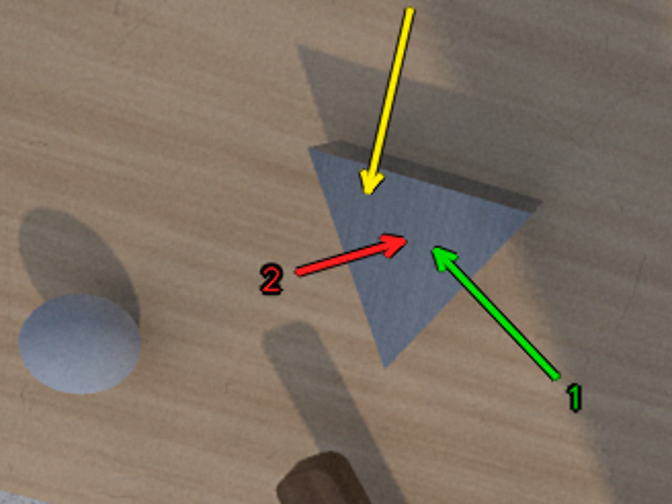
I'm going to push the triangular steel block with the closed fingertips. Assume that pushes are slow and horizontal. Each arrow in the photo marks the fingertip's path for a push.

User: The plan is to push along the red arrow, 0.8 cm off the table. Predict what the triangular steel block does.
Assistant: It slides along with almost no turn.
